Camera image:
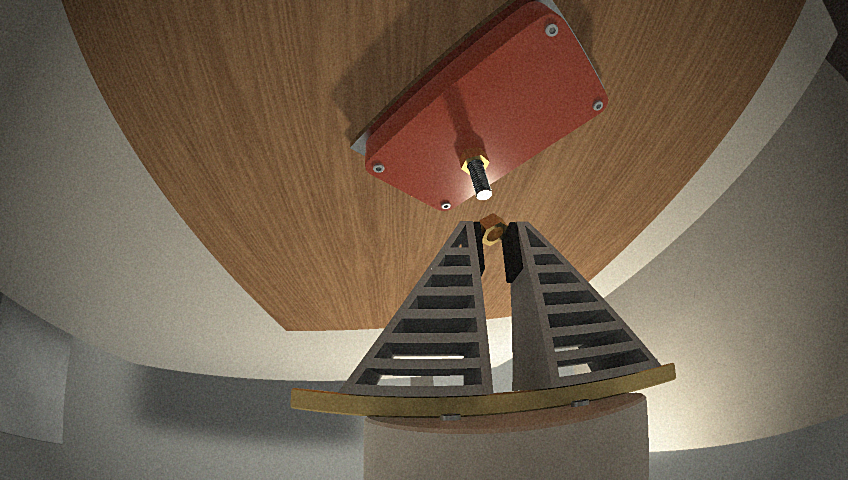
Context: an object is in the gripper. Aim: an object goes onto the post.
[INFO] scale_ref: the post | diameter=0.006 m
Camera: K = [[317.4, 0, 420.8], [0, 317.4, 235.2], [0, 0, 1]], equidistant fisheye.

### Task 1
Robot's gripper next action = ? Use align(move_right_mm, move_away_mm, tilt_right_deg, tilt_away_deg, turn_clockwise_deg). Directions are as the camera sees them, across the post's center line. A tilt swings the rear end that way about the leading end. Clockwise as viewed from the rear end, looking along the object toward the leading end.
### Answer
align(1.6, -5.5, -19, 5, 0)
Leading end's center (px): [487, 224]
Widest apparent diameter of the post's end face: 16 px
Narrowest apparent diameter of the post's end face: 10 px
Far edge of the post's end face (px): [485, 200]
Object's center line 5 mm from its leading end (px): [494, 234]
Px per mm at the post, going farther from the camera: 1.7
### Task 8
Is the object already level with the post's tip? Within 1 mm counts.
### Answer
No
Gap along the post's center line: 8.6 mm
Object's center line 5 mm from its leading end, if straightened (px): [490, 236]
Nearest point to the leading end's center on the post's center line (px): [489, 215]
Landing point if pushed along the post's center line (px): [482, 205]
